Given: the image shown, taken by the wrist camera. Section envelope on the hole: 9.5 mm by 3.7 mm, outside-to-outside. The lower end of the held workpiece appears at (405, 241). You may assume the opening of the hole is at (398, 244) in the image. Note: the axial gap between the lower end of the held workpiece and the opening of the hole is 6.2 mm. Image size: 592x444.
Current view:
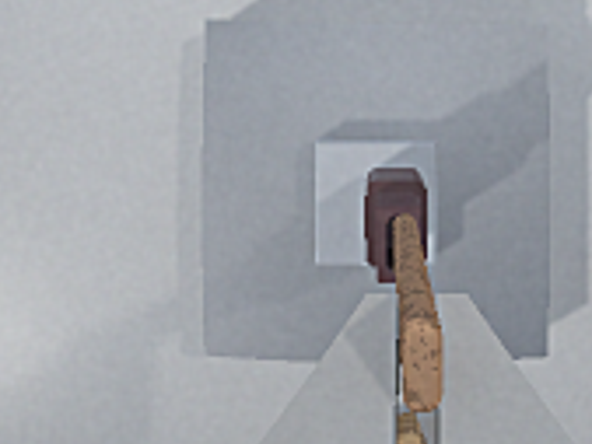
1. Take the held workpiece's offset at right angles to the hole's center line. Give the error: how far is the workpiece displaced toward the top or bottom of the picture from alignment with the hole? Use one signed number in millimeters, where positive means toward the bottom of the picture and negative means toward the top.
-1.7 mm

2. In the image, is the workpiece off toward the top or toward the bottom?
Top
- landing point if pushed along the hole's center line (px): (404, 234)
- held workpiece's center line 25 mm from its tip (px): (410, 279)
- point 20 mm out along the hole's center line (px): (402, 272)

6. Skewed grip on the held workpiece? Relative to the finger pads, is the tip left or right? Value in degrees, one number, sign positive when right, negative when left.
-2.2
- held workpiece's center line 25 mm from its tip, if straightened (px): (411, 279)
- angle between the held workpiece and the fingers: 32.5°
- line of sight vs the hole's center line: 11.4°

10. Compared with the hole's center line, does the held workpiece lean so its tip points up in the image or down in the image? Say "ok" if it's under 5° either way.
ok
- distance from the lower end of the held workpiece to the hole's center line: 0.0019 m
